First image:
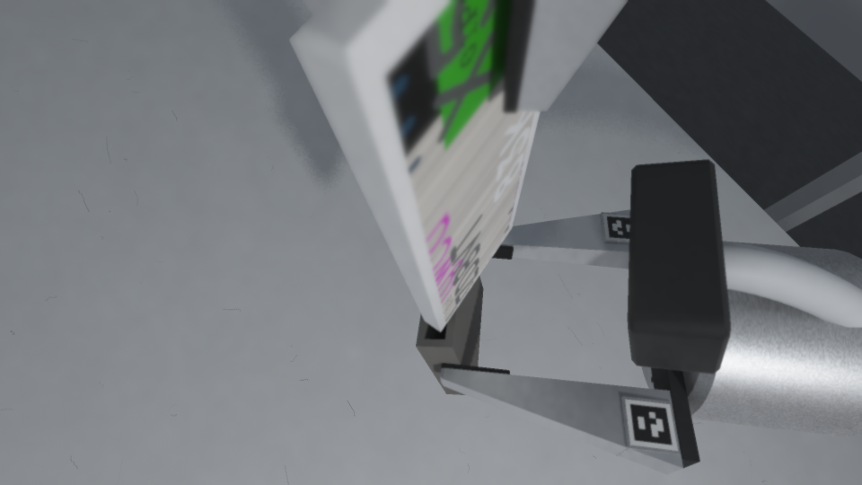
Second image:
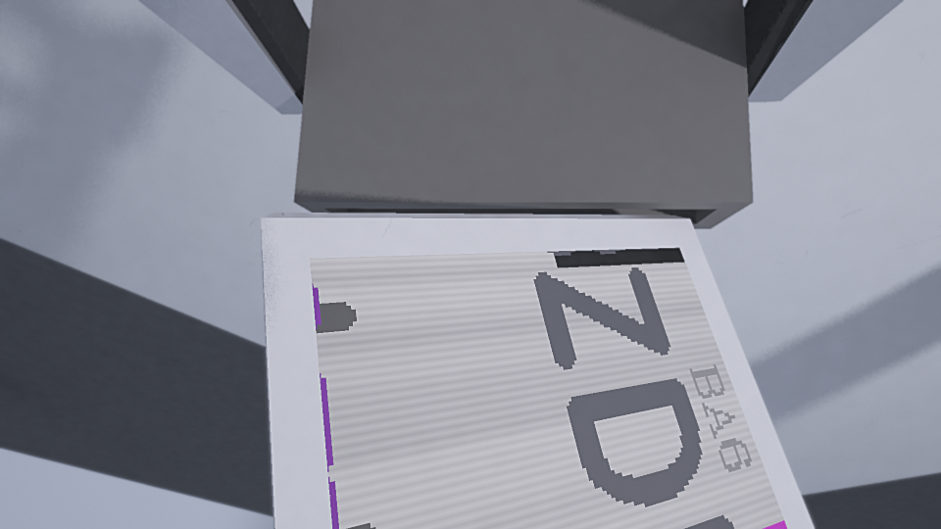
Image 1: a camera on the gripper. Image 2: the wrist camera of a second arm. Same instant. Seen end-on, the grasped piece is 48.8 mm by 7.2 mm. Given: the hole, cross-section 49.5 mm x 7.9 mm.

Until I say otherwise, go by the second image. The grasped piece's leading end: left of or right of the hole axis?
Left

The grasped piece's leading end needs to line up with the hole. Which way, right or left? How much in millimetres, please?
Right, 1.2 mm

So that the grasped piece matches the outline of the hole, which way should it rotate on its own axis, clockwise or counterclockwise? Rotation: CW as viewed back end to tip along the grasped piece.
Counterclockwise

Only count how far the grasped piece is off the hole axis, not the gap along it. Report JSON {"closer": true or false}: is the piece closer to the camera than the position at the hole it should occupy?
{"closer": true}

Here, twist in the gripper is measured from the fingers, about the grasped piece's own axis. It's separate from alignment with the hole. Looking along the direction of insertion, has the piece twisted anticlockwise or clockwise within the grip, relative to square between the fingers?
clockwise

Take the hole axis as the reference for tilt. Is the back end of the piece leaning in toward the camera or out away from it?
toward

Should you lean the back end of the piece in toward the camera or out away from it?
away
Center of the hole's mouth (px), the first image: (442, 280)
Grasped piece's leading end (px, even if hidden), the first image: (469, 274)
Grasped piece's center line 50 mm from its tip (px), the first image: (470, 221)
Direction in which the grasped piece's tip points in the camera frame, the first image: [0.08, 0.35, 0.93]
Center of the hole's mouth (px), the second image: (511, 216)
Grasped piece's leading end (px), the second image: (501, 224)
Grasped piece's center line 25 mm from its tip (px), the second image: (560, 464)
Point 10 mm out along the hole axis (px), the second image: (509, 290)
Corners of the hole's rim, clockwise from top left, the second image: (324, 208), (717, 209), (695, 224), (346, 222)
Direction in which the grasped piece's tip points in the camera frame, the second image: [-0.19, -0.92, 0.35]
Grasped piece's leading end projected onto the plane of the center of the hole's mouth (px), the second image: (502, 191)
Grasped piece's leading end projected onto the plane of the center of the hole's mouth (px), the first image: (471, 279)

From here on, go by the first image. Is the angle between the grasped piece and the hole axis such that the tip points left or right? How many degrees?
Left, 4.1°

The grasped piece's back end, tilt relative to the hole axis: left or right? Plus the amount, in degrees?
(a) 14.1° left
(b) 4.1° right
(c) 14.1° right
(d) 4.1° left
b
